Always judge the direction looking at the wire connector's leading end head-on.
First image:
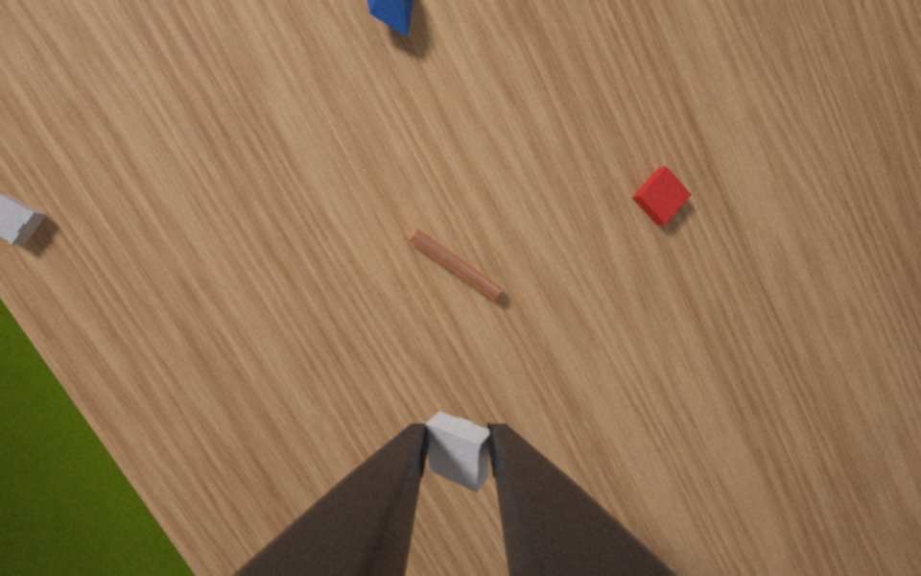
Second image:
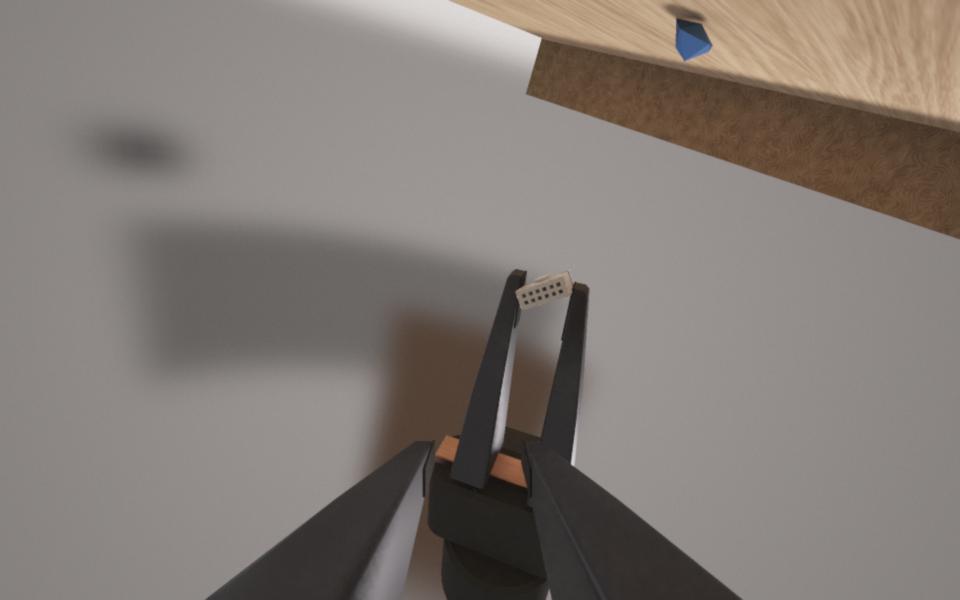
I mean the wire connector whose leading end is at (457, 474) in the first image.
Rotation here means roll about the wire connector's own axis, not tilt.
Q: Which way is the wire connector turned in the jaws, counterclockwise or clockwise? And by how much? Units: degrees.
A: Counterclockwise, 31 degrees
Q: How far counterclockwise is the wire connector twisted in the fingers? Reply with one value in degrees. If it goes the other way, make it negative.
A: 31
